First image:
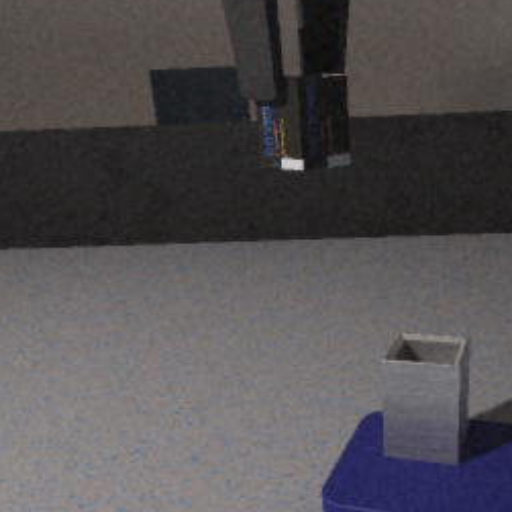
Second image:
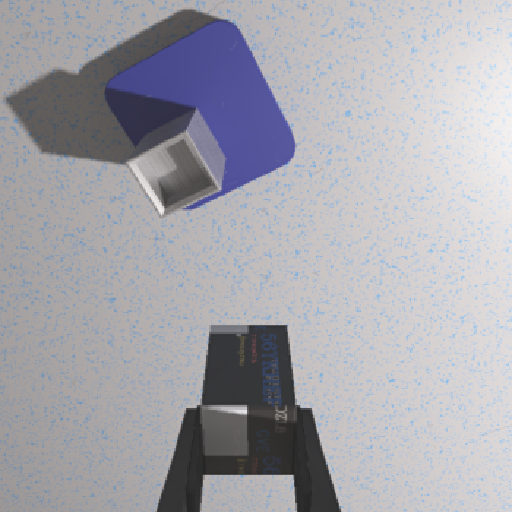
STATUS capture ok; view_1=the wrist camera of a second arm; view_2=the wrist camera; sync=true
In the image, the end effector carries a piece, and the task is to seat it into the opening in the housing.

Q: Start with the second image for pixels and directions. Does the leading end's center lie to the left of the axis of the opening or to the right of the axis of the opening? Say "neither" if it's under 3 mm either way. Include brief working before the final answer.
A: Leading end at (248, 354), opening at (173, 176)
Gap along the axis ≈ 73.5 mm
Pushed straight in, it lands at (248, 237)
Its miss has a component of 84.9 px to the right
Scale that way ≈ 2.25 px/mm
Offset = 84.9 / 2.25 = 37.7 mm
Answer: Right

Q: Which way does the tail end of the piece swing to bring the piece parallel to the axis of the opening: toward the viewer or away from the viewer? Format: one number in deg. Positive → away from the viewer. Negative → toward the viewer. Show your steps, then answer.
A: If it were straight, the piece would be seen about 42° from end-on
It's seen about 42° from end-on
Its tail end leans 42 - 42 = 0°
Answer: 0

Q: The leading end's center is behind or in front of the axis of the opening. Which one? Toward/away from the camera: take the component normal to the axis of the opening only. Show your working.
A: The second image: leading end at (248, 354), opening at (173, 176)
The first image: leading end at (305, 166), opening at (427, 347)
Let g be the gap along the axis, d the offset away from the second image's camera, and s the offset to the right in the second image
s ≈ 37.7 mm
In the second image it looks 41.1 mm out along the axis: 0.39 g + 0.89 d - 0.22 s = 41.1
In the first image it looks 64.9 mm out along the axis: 0.92 g + 0.29 d - 0.25 s = 64.9
Solving: g = 73.4 mm, d = 23.3 mm
Answer: Behind

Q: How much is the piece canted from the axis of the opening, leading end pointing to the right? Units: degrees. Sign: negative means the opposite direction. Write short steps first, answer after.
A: Leading end at (248, 354)
20 mm back along its center line: (248, 409)
If it were straight, that would be at (248, 409)
The difference has a component of 0.0 px to the right
At about 3.77 px/mm, that's 0.0 / 3.77 = 0.0 mm
Its tail end leans asin(0.0 / 20) = 0° that way
Answer: 0

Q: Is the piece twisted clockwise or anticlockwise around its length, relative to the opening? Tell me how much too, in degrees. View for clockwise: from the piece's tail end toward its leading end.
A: Clockwise, 28°

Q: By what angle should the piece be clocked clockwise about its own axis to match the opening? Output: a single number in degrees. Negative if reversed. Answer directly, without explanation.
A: -28
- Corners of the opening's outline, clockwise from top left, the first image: (404, 335), (461, 339), (452, 362), (391, 357)
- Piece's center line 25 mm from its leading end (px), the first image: (300, 90)
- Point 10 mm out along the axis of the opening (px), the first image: (427, 324)
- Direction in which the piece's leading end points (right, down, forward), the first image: [0.04, 0.92, 0.39]
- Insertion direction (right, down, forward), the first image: [0.04, 0.92, 0.39]
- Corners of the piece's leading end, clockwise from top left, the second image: (212, 325), (285, 325), (283, 382), (214, 382)
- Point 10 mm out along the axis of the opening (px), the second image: (169, 185)
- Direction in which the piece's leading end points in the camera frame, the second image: [0.00, -0.33, 0.94]
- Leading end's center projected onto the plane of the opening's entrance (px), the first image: (318, 354)
